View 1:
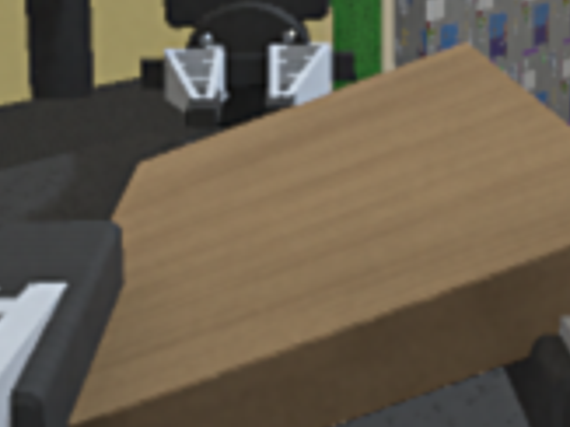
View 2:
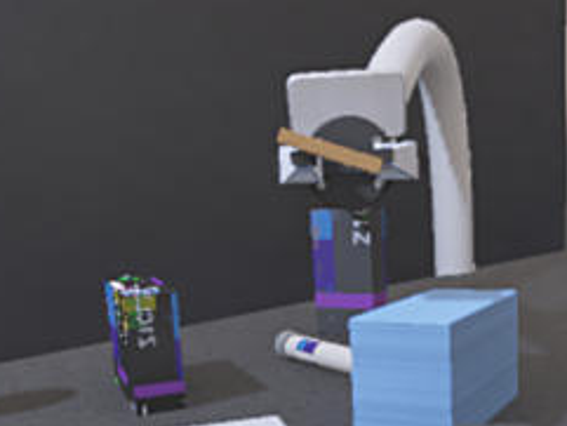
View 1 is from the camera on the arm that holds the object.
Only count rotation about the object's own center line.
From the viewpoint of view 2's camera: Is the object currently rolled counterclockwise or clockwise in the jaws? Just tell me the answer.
Clockwise
